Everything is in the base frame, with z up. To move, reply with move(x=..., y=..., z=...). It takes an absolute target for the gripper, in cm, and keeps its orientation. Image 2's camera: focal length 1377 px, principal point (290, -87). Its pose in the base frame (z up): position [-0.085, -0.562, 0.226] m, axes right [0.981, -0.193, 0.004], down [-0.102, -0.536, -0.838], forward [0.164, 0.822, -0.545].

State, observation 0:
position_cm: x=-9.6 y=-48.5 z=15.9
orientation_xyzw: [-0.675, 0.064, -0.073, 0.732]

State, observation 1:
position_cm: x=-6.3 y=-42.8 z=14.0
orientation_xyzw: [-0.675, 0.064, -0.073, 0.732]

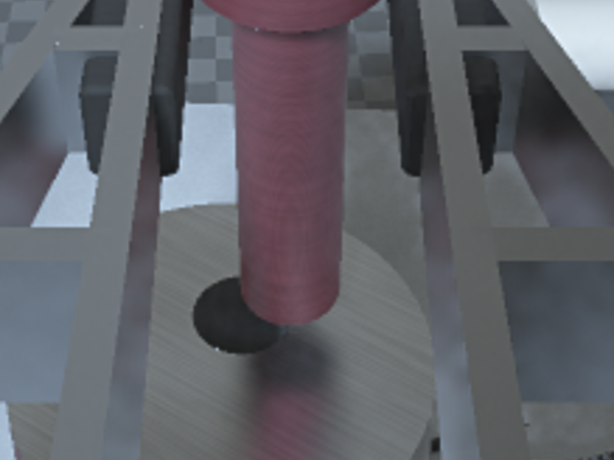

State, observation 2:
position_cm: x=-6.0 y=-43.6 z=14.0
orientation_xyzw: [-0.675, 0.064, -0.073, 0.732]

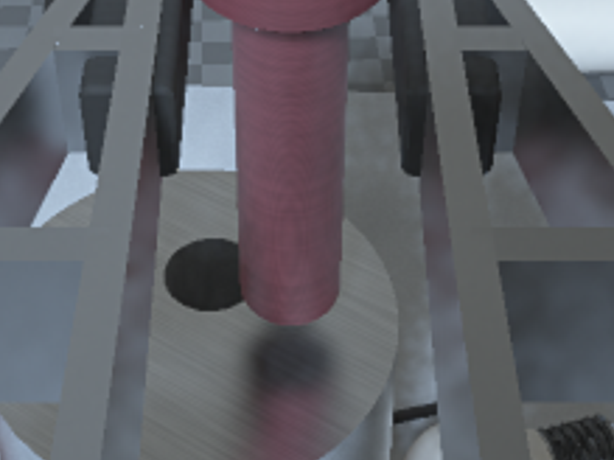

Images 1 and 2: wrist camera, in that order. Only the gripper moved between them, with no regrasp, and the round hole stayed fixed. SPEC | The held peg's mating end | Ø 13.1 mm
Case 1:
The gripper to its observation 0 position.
move(x=-9.6, y=-48.5, z=15.9)
